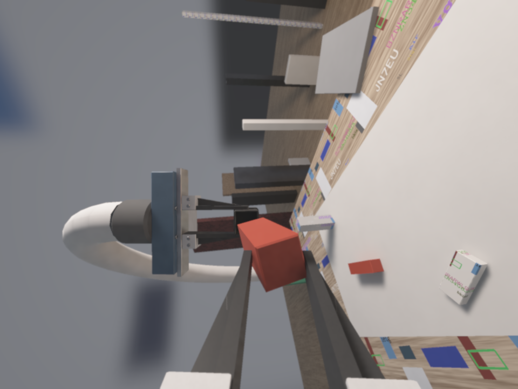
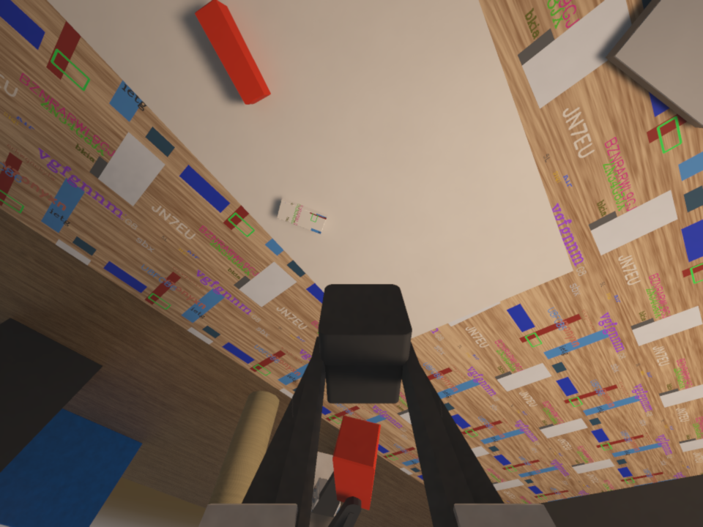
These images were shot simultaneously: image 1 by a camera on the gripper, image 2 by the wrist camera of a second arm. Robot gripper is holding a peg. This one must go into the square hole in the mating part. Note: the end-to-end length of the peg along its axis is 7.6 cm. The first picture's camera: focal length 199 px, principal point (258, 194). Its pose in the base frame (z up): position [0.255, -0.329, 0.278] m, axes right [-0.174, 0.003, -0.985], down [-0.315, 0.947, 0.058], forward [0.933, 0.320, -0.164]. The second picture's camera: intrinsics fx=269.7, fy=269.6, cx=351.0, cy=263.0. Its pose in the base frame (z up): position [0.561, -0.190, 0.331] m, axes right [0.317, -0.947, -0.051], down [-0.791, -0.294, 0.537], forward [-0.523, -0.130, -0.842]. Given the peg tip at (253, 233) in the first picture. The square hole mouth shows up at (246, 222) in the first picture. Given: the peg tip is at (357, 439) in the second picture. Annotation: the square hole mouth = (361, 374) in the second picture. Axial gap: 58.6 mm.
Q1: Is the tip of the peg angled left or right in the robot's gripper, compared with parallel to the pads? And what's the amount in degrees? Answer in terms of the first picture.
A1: 15° left
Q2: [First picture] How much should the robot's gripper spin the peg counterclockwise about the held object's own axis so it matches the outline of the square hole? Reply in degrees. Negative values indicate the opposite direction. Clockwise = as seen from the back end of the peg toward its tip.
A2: -14
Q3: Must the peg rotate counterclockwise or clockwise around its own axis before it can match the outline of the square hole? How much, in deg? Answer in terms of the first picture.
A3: 14° clockwise
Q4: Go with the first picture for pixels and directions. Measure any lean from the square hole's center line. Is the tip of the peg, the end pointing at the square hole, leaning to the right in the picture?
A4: No
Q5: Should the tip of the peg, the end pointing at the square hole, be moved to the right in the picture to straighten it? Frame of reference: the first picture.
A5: Yes
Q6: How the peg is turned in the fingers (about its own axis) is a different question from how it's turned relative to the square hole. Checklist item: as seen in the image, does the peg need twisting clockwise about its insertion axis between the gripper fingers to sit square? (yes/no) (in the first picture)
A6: Yes
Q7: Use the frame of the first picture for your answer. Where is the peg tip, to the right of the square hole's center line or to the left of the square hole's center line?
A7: Right
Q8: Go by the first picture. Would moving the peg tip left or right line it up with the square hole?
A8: Left
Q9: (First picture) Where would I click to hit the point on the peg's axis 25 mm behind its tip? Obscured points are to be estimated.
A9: (259, 240)
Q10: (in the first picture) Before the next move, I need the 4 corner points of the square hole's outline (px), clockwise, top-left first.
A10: (235, 211), (257, 211), (257, 234), (235, 234)
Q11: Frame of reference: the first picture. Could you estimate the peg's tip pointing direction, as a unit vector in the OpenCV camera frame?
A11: [-0.22, 0.01, 0.98]
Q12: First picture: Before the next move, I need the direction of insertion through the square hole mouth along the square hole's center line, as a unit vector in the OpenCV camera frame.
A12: [-0.08, 0.00, 1.00]
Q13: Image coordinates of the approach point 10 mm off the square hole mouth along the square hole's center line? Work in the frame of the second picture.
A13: (361, 389)
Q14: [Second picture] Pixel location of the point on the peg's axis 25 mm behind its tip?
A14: (357, 457)
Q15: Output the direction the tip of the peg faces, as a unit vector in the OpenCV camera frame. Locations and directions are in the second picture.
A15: [0.00, -0.81, -0.58]
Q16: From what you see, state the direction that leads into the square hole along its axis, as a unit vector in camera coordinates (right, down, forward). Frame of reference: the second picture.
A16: [0.00, -0.89, -0.46]
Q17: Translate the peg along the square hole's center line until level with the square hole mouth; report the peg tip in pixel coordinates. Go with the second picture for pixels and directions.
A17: (359, 365)
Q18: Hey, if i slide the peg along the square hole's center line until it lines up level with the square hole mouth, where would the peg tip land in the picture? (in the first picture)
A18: (250, 223)
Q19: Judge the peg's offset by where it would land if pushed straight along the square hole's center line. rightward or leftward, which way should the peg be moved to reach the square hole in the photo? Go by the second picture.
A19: rightward
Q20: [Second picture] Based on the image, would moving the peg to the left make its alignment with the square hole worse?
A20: Yes
